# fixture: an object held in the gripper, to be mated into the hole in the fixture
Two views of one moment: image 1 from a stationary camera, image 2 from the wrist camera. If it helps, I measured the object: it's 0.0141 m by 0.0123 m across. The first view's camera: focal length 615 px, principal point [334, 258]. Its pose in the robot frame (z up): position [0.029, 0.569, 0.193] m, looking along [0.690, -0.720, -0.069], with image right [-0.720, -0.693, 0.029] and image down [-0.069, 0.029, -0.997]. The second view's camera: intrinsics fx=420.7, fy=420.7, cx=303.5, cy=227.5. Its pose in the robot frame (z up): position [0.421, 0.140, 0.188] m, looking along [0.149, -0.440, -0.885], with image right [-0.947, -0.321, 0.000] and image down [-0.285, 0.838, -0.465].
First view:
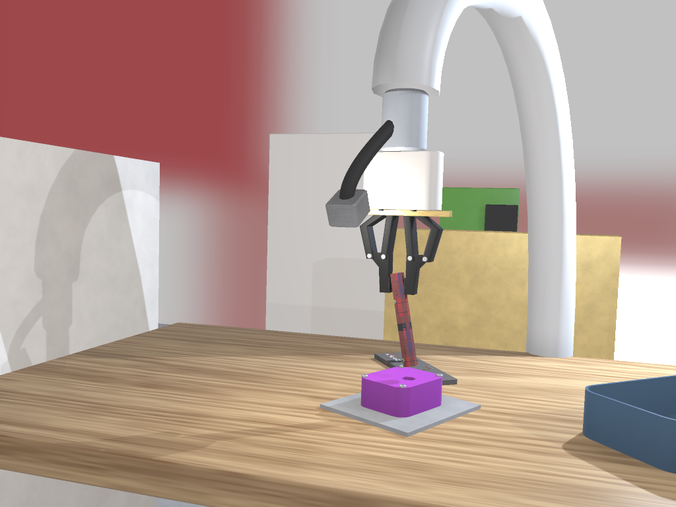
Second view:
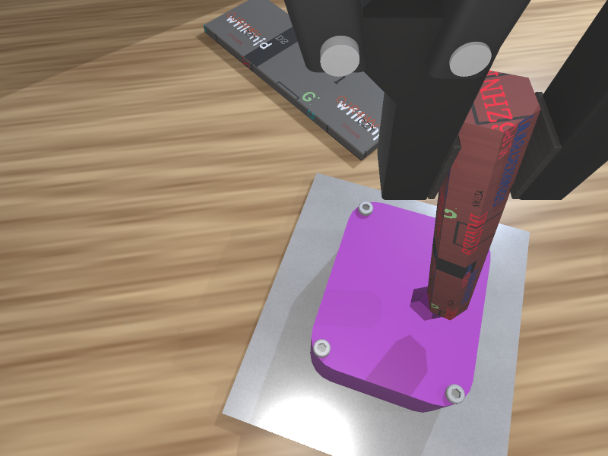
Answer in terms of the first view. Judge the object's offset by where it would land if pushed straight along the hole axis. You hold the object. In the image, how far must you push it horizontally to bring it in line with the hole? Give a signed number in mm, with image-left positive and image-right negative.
+1.2 mm
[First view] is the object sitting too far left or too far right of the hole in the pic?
too far right
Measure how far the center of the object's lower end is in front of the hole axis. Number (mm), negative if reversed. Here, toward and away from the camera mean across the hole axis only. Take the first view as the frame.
4.2
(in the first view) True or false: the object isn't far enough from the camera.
True
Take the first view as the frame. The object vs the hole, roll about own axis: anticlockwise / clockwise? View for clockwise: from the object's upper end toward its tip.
Anticlockwise
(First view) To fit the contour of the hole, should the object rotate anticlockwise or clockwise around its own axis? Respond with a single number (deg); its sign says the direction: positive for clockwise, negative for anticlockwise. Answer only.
19
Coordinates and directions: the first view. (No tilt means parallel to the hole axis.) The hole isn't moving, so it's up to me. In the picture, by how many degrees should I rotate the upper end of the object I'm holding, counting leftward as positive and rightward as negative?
-11°
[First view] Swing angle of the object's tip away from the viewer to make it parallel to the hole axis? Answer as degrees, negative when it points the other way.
6
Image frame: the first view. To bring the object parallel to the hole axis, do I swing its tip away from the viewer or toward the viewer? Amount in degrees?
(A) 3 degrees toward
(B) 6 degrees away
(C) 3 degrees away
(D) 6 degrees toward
B
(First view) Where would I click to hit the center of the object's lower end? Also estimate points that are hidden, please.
[410, 365]
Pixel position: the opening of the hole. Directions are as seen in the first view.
[408, 378]
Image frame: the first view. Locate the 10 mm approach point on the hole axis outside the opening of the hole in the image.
[409, 368]
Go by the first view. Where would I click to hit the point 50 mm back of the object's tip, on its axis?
[403, 315]
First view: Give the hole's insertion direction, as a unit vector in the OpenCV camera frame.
[-0.03, 1.00, 0.07]
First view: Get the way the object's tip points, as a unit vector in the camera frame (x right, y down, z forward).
[0.14, 0.99, -0.06]
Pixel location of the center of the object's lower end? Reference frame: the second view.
[446, 300]
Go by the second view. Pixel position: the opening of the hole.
[427, 302]
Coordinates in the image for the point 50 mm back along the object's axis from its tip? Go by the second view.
[463, 230]
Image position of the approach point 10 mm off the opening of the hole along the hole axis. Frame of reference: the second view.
[435, 294]
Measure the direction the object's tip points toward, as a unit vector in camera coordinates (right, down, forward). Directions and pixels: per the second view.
[0.21, 0.49, 0.84]
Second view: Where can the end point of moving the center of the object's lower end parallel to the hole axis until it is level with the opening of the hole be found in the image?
[435, 312]
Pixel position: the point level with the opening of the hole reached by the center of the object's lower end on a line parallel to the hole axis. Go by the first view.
[409, 379]
